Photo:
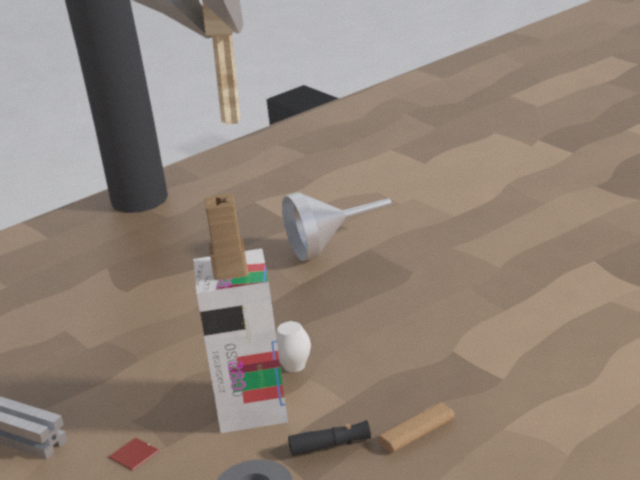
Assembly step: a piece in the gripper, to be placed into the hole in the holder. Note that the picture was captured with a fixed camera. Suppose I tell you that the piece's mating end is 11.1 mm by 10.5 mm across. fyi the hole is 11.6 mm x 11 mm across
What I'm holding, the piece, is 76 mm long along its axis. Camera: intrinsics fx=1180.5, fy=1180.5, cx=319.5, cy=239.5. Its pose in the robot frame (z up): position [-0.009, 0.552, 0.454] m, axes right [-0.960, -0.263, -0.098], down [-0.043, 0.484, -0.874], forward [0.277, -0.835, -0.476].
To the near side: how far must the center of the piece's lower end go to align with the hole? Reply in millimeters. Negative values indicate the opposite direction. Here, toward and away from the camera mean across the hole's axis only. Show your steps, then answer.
Leading end at (231, 121), hole at (219, 200)
Gap along the axis ≈ 47.3 mm
Pushed straight in, it lands at (241, 196)
Its miss has a component of 1.4 px to the far side
Scale that way ≈ 0.74 px/mm
Offset = 1.4 / 0.74 = 1.9 mm
Final answer: 1.9
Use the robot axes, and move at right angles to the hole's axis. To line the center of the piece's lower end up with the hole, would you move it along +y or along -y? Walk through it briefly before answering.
Move right ≈ -13.4 mm, along [-0.92, -0.39, 0.00]
Move to the far side ≈ -1.8 mm, along [0.39, -0.92, 0.00]
y: -13.4 × -0.39 + -1.8 × -0.92 = 6.9 mm
Final answer: +y
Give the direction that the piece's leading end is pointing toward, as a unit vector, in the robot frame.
[0.02, 0.05, -1.00]
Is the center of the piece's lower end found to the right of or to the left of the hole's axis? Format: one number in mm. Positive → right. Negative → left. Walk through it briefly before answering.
Leading end at (231, 121), hole at (219, 200)
Gap along the axis ≈ 47.3 mm
Pushed straight in, it lands at (241, 196)
Its miss has a component of 23.0 px right
Scale that way ≈ 1.71 px/mm
Offset = 23.0 / 1.71 = 13.5 mm
Final answer: 13.5
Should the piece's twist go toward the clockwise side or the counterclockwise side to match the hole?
counterclockwise
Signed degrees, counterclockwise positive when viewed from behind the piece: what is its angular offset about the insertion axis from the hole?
-15
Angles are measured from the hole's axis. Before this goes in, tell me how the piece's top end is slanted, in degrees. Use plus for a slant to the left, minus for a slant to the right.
-2°
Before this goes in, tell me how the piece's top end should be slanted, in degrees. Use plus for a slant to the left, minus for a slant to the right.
+2°
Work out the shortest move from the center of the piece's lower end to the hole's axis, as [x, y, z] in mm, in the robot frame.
[11.7, 6.9, 0.0]
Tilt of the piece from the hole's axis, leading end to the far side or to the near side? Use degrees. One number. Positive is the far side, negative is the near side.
-2
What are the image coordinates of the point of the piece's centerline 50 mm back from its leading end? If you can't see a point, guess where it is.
(222, 36)
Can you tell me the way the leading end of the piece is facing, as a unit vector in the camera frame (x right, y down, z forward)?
[0.06, 0.90, 0.44]
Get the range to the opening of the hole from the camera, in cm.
69.4 cm
